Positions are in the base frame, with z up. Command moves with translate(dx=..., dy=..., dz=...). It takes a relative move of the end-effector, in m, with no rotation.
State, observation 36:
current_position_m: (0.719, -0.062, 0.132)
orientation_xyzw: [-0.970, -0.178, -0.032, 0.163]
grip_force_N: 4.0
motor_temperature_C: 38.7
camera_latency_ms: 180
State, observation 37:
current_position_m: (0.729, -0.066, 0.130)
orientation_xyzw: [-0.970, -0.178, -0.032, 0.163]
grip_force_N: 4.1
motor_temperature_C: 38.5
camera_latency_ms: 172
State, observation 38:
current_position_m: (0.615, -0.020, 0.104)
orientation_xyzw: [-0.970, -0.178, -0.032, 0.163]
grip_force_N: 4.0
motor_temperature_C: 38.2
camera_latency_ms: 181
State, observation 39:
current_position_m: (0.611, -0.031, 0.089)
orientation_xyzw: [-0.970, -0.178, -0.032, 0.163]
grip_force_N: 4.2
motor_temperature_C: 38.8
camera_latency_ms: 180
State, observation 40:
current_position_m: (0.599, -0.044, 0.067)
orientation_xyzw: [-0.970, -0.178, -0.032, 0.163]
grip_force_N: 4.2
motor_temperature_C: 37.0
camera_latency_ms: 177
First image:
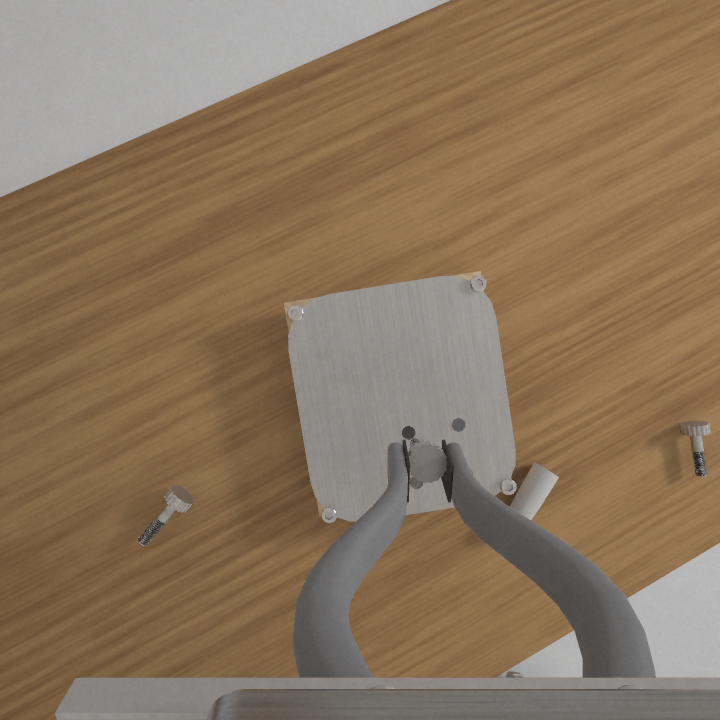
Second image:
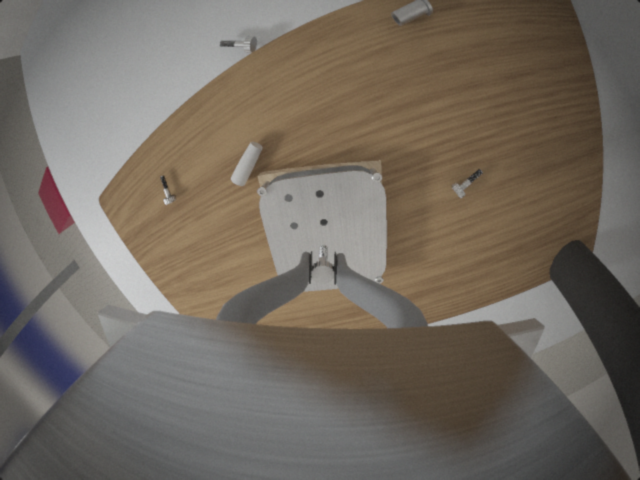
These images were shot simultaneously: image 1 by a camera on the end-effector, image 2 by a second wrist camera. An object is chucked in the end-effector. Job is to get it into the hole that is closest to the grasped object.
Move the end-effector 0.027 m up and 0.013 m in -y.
translate(dx=0.000, dy=-0.013, dz=0.027)
